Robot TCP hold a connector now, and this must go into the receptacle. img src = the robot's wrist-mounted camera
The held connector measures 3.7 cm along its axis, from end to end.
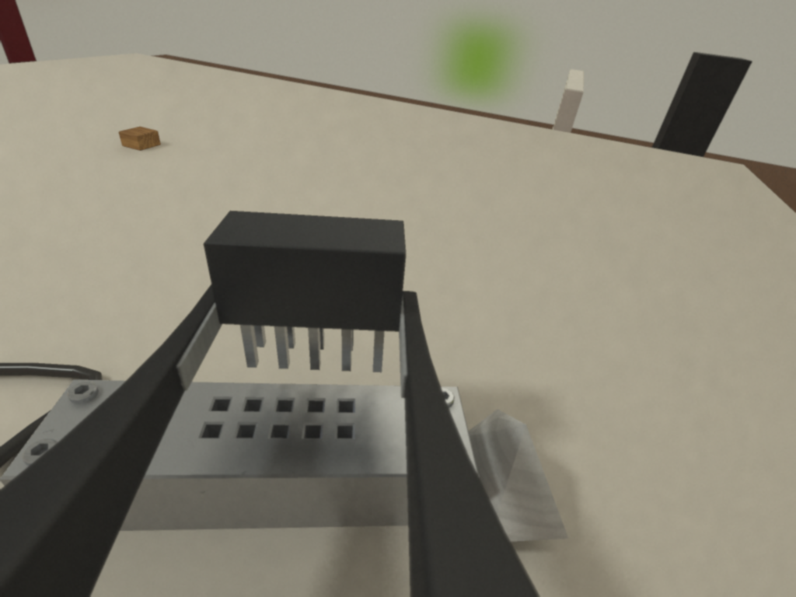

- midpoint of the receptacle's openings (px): (282, 417)
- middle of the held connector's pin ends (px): (317, 356)
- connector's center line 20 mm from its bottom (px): (315, 294)
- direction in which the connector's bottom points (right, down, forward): [-0.07, 0.83, 0.55]
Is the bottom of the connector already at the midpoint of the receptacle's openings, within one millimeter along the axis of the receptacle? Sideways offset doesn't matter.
no
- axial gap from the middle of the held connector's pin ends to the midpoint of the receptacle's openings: 9 mm
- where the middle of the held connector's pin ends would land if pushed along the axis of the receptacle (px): (318, 380)
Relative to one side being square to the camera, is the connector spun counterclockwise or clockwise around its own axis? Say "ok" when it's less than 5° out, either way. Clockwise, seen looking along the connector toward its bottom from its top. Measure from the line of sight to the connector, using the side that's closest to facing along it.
clockwise
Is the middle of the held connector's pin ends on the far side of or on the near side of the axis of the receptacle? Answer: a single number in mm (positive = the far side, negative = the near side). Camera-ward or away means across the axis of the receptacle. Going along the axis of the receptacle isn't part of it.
11
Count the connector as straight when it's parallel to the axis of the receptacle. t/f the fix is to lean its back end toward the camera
true
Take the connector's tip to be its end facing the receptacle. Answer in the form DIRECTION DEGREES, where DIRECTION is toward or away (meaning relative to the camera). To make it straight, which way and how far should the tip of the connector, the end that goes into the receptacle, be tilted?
away 2
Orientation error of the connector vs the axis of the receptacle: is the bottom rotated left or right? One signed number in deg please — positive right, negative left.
1
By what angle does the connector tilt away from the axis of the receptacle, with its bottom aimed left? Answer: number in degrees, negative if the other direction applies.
-1
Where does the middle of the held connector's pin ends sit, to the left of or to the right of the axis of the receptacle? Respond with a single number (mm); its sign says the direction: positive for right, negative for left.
10
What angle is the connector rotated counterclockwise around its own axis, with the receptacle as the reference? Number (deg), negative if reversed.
-3
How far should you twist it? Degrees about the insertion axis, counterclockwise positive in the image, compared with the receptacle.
+3
